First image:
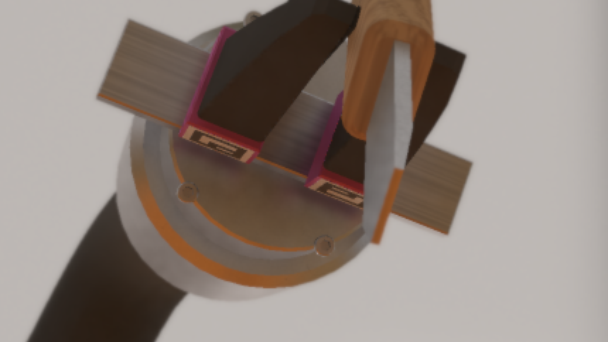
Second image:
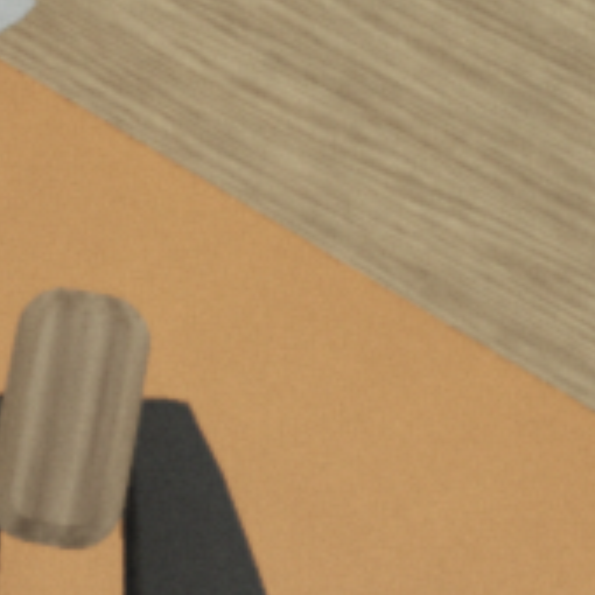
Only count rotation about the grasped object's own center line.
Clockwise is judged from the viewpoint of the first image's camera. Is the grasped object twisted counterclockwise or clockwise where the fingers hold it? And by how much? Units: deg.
counterclockwise, 8.6 degrees
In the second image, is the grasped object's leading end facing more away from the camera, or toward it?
away
